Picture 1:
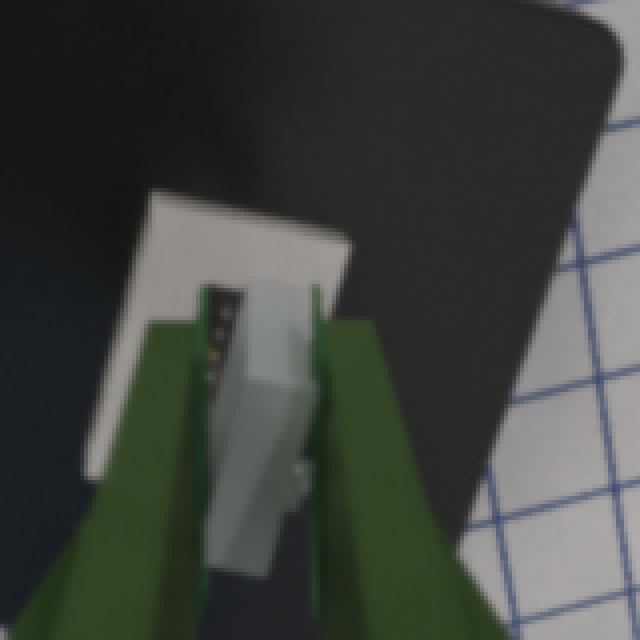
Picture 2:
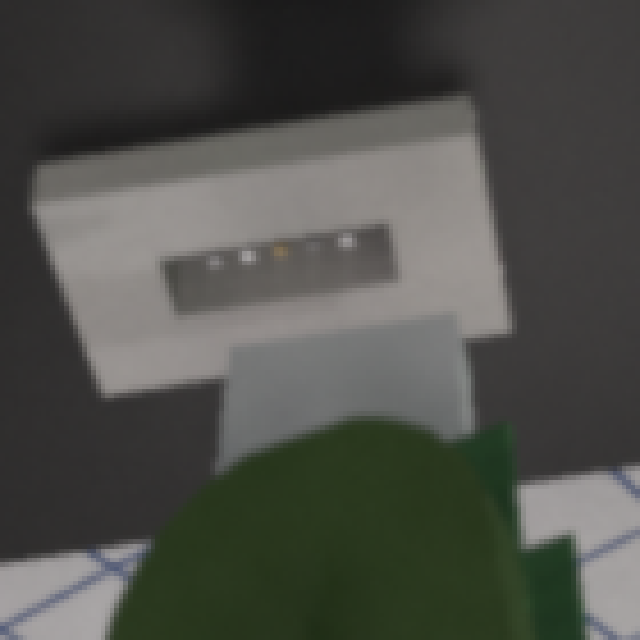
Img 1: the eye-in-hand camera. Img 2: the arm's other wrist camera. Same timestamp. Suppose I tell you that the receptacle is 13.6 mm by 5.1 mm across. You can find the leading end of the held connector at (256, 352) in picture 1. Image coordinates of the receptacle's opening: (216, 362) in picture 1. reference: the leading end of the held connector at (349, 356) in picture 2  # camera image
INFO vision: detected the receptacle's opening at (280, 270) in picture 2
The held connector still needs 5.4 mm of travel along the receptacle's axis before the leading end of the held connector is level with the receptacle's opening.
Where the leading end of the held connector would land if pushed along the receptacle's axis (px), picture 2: (345, 282)
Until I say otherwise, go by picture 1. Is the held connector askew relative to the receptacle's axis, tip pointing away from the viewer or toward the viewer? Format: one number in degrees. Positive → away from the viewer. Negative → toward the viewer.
+3
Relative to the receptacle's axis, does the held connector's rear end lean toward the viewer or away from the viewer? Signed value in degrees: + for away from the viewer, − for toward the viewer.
-3
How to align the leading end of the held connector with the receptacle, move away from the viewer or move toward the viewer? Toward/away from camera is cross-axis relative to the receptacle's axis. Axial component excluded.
Away
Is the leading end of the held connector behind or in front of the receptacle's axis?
In front
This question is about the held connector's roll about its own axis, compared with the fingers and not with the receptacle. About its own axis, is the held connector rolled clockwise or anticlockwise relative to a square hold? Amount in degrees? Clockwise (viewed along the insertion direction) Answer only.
Clockwise, 14°
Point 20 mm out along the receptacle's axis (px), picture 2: (288, 587)
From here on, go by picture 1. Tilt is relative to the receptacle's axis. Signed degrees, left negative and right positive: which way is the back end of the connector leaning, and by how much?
-8°
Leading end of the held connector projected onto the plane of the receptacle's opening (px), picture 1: (247, 328)
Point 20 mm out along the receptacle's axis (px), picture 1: (251, 464)
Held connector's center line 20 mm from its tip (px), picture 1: (256, 457)
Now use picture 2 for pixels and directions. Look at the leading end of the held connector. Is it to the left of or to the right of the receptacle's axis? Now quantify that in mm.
Right, 3.8 mm
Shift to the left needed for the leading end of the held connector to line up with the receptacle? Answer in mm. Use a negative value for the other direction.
+3.8
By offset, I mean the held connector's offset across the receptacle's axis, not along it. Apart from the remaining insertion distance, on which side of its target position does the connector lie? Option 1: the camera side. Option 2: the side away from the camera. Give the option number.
2
